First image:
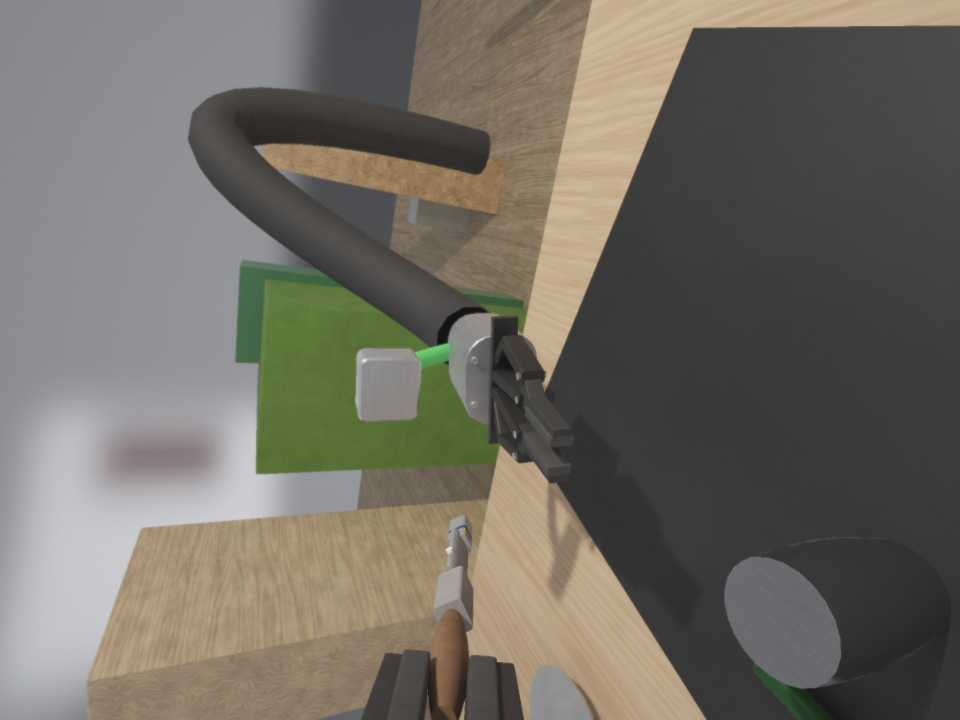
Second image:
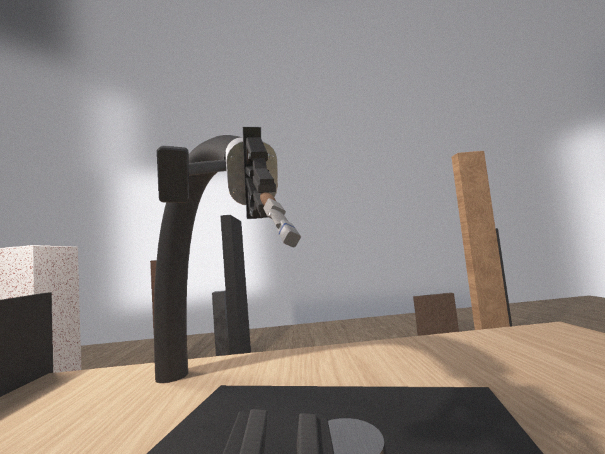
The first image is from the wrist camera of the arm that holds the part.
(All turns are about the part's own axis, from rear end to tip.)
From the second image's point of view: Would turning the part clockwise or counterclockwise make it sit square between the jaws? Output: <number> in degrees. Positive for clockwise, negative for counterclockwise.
-28.9
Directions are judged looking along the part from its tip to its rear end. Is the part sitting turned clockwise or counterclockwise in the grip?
Clockwise
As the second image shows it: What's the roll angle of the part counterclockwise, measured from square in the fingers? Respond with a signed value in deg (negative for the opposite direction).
-28.9
